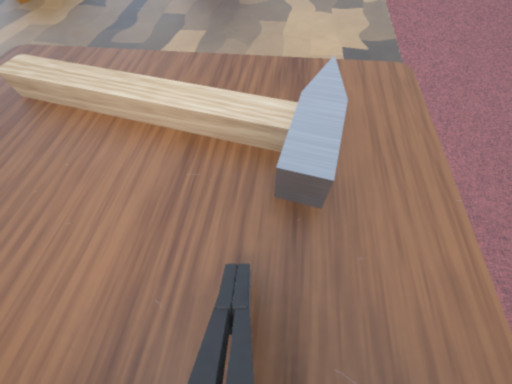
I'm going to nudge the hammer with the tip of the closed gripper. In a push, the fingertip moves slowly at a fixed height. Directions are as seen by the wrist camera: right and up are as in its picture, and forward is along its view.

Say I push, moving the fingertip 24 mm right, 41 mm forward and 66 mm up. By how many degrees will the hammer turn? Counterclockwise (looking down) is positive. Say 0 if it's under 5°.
0

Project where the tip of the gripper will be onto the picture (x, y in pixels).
(283, 140)
